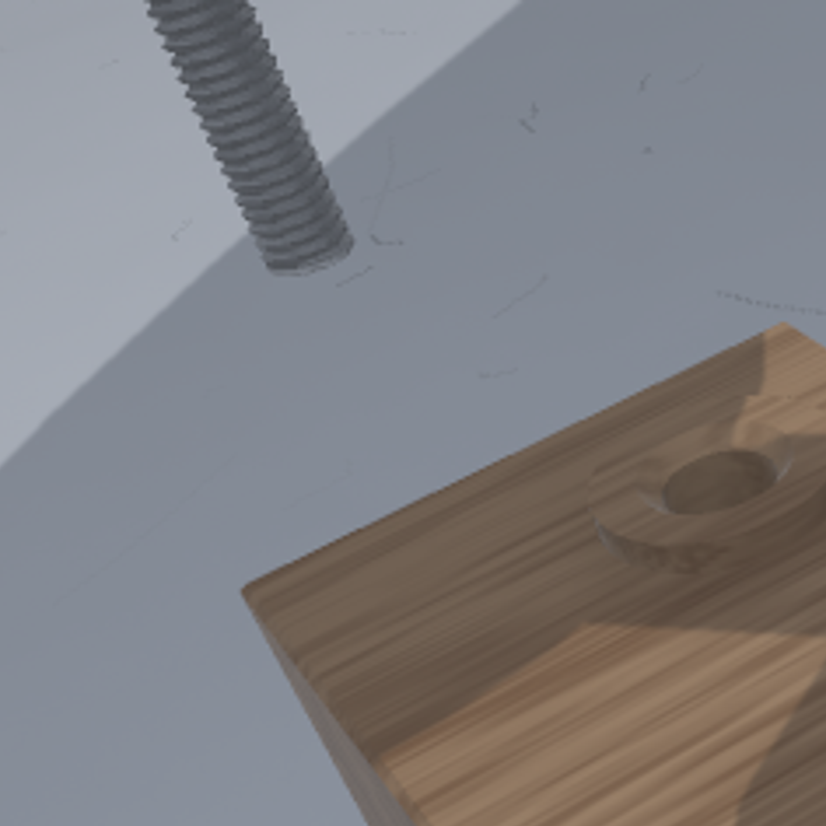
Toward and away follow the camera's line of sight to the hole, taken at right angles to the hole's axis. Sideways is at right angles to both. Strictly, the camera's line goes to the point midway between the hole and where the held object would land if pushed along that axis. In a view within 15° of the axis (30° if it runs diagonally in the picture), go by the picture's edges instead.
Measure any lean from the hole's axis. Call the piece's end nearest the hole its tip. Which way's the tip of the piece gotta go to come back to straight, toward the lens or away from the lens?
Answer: Away
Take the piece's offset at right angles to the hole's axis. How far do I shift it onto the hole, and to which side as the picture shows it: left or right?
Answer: 18.9 mm to the right
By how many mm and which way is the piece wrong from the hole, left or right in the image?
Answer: 18.9 mm left
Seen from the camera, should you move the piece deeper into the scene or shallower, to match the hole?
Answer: Shallower
